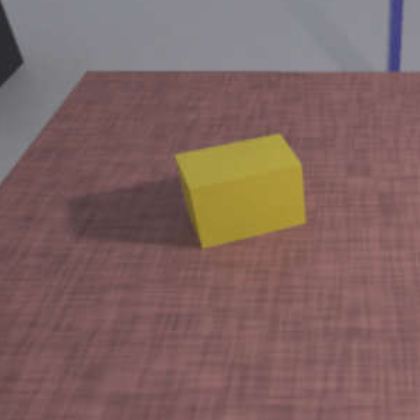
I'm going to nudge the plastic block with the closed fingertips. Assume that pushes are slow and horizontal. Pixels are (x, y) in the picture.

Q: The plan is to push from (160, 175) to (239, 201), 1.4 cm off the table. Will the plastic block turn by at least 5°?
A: Yes.
